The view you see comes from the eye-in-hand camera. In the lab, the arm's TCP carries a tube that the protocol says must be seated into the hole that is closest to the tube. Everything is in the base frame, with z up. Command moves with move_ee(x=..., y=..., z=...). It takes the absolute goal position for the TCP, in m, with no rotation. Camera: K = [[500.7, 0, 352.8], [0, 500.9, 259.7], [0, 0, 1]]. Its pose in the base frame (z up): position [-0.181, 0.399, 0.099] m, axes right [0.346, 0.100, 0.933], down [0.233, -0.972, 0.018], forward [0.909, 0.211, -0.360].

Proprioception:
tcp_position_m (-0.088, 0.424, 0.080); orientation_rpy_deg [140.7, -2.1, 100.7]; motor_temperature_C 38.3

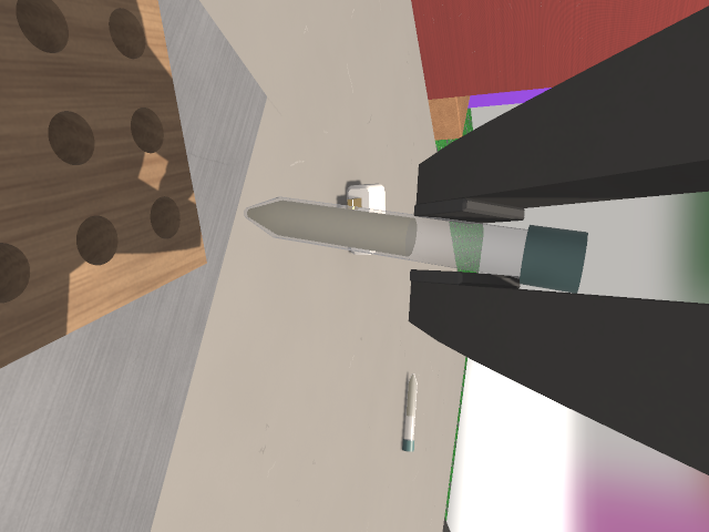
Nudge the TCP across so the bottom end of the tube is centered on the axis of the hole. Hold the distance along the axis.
move_ee(x=-0.088, y=0.423, z=0.080)
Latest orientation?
[140.7, -2.1, 100.7]
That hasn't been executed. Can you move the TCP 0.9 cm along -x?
move_ee(x=-0.097, y=0.424, z=0.080)
